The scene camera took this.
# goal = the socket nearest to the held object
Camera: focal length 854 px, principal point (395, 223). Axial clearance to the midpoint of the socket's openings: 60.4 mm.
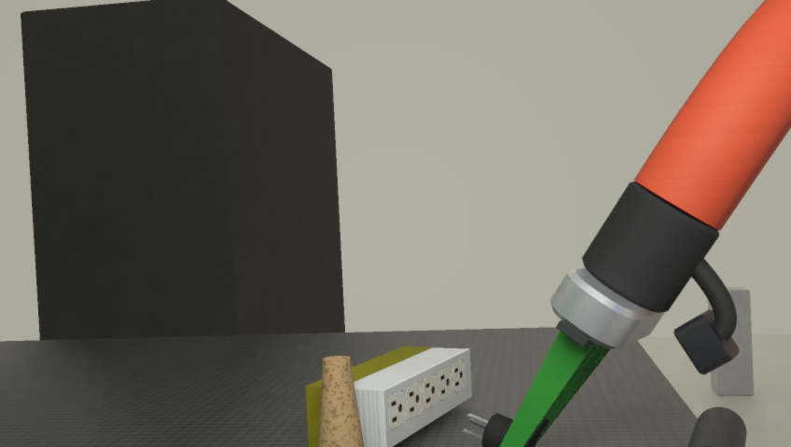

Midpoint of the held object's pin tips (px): (467, 421)
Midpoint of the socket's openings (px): (397, 409)
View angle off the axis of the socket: 64°
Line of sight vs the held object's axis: 75°
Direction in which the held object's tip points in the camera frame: [-0.87, -0.29, 0.41]
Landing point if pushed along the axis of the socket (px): (396, 415)

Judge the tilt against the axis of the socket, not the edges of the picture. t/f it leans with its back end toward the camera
false

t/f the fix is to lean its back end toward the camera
true

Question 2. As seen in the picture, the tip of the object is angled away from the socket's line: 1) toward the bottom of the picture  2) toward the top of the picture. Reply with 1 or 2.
2

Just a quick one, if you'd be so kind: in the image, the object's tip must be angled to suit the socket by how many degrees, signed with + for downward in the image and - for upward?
+18°

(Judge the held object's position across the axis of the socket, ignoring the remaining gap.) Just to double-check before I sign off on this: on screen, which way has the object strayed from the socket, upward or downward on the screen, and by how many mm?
Downward, 4.6 mm

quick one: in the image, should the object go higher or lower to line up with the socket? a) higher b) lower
a
